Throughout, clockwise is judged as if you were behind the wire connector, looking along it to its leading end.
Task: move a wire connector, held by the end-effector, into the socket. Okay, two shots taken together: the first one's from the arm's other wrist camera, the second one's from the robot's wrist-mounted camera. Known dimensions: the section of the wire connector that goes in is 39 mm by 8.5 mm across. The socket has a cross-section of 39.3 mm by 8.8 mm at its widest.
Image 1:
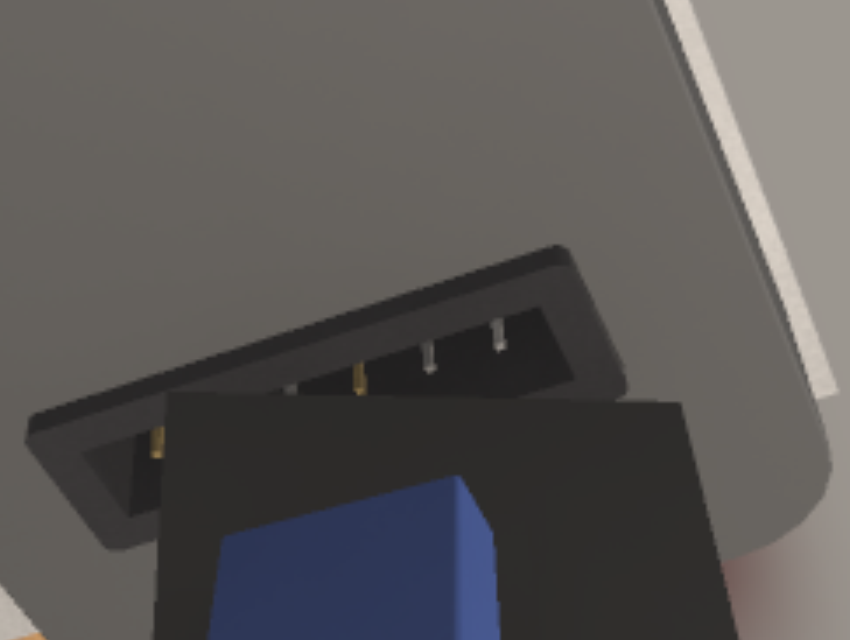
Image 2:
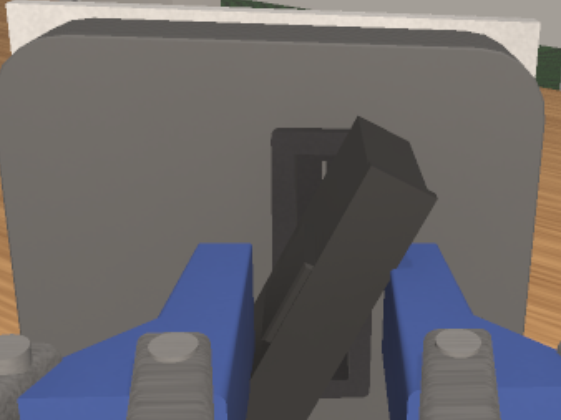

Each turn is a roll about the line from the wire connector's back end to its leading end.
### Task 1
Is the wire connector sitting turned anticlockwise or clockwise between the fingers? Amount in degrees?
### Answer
Clockwise, 27°

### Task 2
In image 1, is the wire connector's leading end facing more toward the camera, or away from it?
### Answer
Away

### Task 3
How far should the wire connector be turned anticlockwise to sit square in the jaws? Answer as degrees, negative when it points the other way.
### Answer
27
